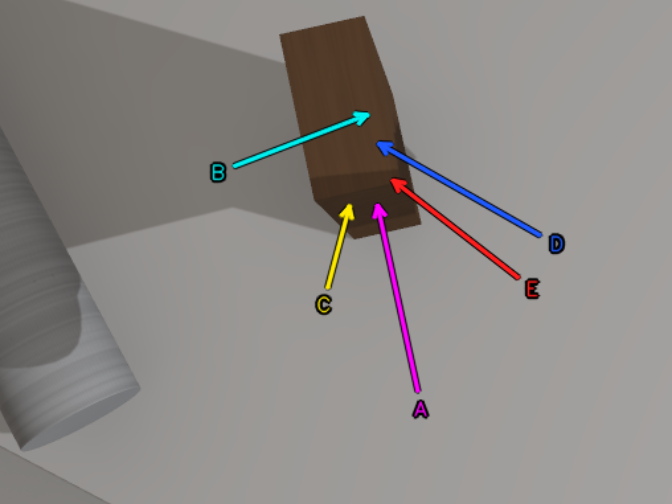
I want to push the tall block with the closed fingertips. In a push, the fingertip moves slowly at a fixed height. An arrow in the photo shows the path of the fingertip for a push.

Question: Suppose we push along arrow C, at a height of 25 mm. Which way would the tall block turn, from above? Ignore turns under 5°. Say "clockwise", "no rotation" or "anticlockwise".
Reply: no rotation
